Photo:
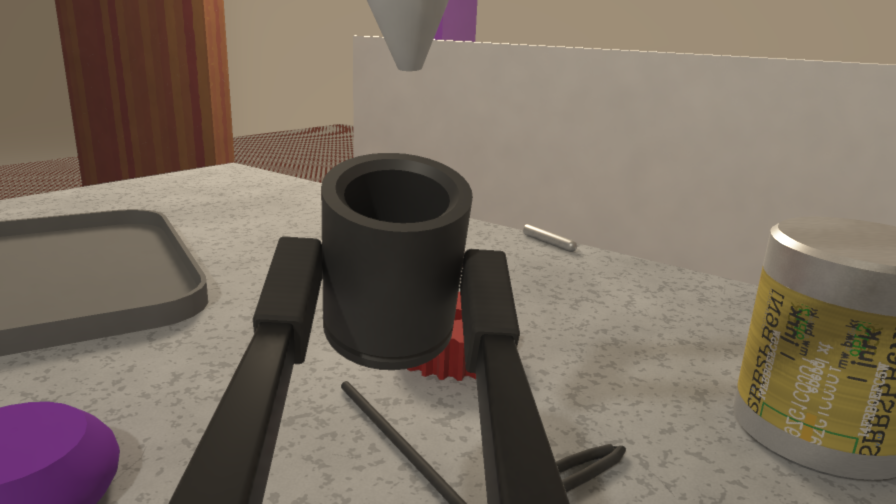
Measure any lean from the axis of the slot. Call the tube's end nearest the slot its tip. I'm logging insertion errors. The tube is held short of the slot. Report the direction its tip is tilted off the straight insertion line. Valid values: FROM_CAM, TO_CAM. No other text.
TO_CAM
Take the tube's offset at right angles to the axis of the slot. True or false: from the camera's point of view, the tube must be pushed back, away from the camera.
False
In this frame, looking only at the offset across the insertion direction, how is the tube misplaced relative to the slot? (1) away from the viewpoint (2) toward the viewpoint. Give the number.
1
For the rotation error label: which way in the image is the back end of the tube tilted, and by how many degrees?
Left, 6°
